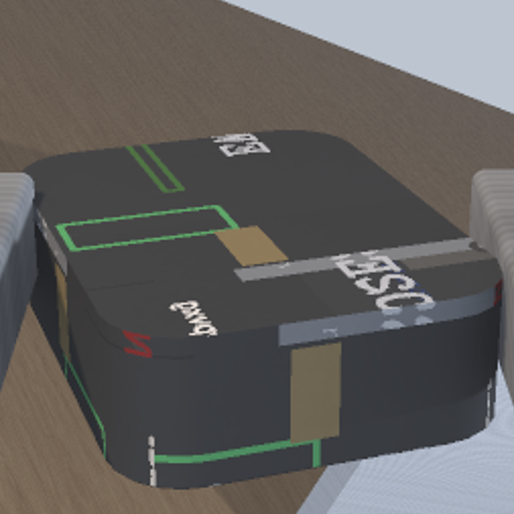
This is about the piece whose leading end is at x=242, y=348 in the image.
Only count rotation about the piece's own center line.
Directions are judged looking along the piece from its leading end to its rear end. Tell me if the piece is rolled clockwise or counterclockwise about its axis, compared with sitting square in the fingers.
Clockwise
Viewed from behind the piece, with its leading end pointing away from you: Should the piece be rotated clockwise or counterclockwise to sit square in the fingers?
Clockwise
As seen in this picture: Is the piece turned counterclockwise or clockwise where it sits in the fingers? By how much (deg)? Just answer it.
Counterclockwise, 18.5°
